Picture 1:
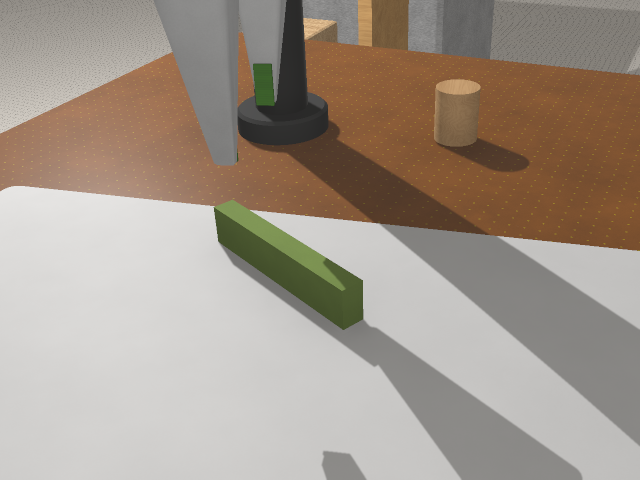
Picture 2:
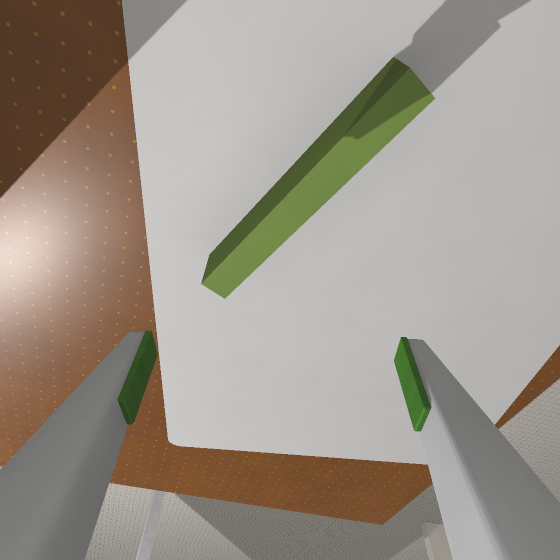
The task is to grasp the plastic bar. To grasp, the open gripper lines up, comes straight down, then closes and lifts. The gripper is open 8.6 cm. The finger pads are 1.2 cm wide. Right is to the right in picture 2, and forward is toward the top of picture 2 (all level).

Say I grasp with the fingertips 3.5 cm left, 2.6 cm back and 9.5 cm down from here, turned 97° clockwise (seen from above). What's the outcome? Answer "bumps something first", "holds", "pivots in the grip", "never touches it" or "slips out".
slips out
